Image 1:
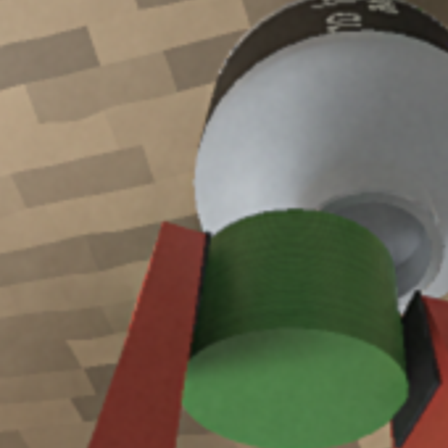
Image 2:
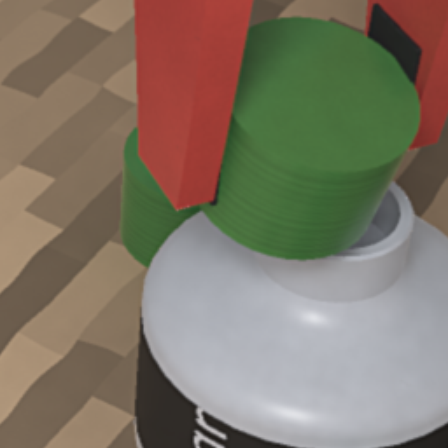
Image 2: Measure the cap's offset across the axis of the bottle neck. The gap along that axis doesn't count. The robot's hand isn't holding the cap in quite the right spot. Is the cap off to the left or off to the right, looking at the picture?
It's off to the left.
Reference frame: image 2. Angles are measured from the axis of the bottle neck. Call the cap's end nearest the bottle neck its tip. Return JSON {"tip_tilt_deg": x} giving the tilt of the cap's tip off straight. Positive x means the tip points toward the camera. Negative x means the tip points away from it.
{"tip_tilt_deg": -9}
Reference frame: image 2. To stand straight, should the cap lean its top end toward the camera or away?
away
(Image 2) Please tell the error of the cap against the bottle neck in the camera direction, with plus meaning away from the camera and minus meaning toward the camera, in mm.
-9 mm
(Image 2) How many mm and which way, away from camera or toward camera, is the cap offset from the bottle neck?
9 mm toward the camera.
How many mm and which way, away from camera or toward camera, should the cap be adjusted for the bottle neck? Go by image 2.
9 mm away from the camera.
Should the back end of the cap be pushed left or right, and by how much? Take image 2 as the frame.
Left, 10°
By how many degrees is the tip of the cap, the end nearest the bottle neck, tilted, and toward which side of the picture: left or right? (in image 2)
10° to the left
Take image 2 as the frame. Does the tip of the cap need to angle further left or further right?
Further right
